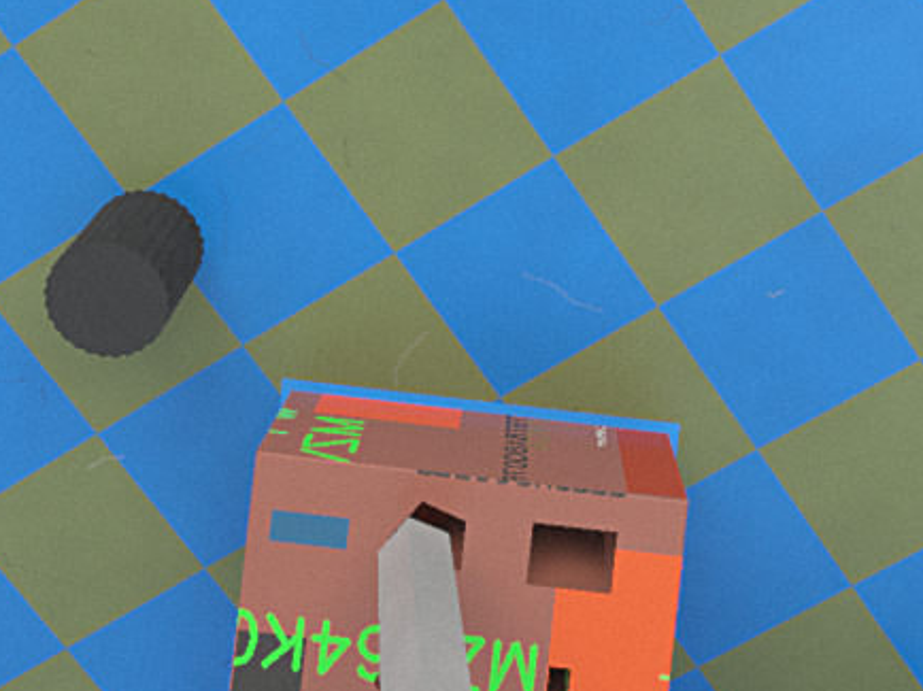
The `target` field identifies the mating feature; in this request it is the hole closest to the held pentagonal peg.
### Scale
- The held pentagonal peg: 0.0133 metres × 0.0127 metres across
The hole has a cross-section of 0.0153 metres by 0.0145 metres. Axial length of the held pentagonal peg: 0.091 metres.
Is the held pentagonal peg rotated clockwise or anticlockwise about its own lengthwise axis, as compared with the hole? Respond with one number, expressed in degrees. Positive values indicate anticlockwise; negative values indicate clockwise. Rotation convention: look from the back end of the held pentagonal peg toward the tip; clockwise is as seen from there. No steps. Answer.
0
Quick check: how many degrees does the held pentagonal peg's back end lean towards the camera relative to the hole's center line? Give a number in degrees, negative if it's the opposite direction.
2
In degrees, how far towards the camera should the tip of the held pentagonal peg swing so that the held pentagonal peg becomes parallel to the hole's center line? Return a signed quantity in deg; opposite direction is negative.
2
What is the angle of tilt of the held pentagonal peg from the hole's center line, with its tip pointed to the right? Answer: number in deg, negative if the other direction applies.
-7
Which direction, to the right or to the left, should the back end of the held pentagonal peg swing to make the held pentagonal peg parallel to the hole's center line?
left
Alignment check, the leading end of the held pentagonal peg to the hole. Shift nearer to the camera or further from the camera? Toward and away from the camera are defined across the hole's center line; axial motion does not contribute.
further
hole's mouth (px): (430, 541)
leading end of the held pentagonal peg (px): (415, 554)
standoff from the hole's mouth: 11.6 mm
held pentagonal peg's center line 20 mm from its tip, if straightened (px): (405, 608)
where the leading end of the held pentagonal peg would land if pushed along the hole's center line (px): (421, 527)
